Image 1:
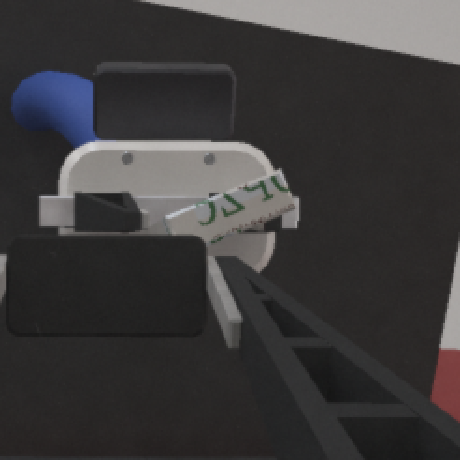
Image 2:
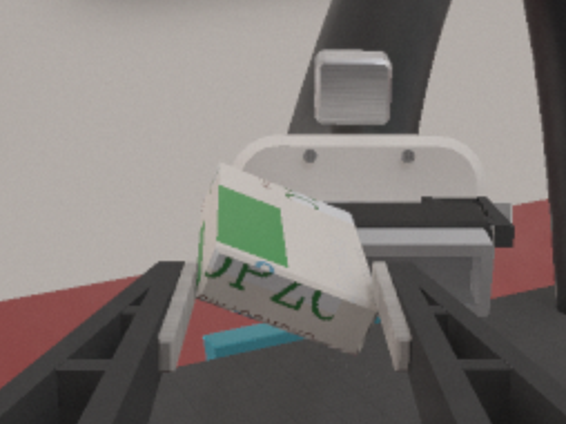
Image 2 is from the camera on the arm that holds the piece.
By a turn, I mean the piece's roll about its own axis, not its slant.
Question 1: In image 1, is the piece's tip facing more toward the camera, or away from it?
toward

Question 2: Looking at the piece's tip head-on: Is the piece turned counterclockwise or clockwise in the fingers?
counterclockwise
